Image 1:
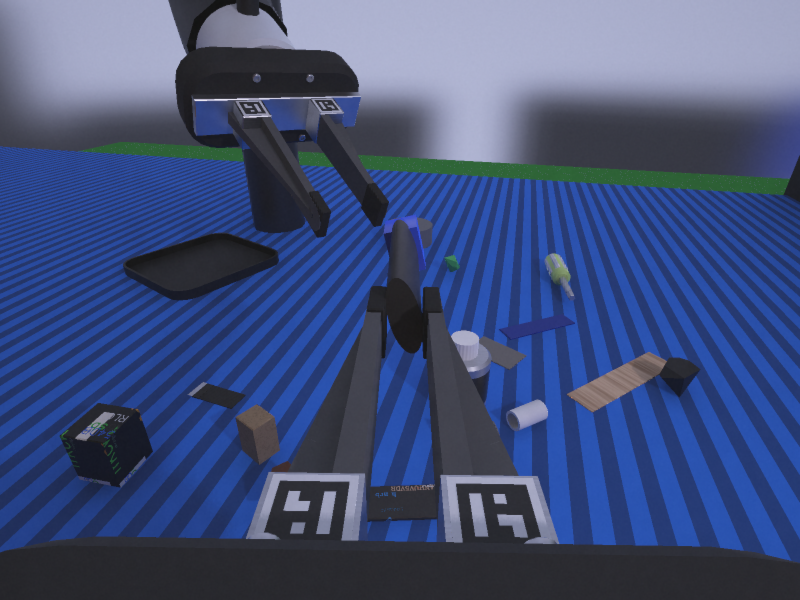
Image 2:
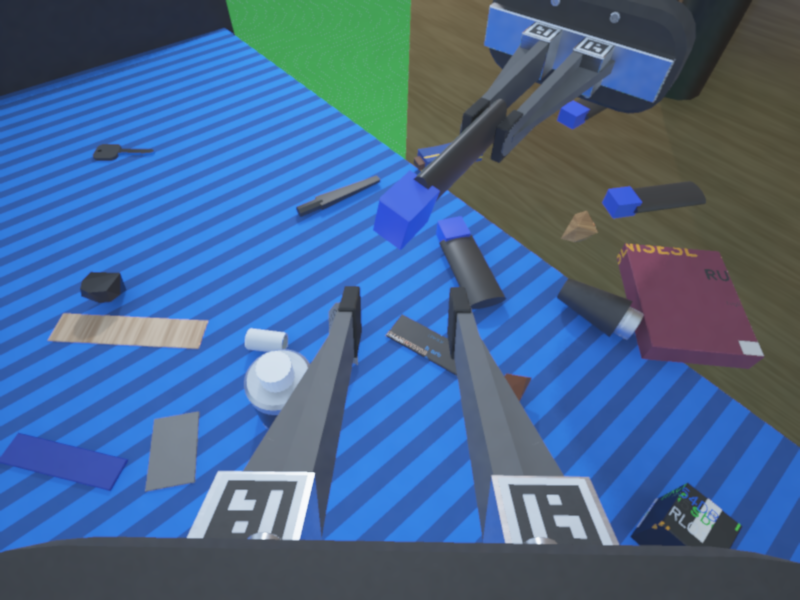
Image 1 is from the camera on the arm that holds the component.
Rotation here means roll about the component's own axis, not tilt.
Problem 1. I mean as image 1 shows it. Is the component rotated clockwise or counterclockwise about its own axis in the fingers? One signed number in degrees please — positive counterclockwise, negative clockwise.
+12.9
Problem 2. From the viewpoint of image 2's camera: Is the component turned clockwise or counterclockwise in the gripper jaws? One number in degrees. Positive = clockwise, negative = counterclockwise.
+12.9
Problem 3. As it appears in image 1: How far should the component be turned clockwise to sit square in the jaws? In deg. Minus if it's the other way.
+12.9
